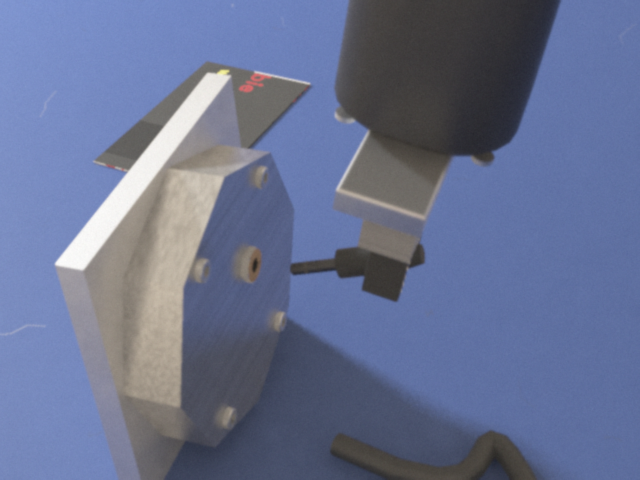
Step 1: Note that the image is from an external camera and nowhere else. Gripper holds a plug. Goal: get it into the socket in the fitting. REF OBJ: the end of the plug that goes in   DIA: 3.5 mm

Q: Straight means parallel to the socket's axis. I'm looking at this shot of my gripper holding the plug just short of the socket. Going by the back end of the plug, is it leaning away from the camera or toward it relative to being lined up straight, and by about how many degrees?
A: Toward the camera, 4°

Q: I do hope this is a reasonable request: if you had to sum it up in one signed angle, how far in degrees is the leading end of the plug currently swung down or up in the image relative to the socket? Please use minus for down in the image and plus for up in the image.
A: -15°

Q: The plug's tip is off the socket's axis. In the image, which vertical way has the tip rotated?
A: Down

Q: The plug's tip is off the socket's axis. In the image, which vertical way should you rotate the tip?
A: Up

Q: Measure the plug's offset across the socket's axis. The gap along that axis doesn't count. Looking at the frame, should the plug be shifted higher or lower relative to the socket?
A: Lower

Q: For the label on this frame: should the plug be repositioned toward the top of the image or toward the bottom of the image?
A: Bottom

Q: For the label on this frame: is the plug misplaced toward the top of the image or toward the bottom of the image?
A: Top
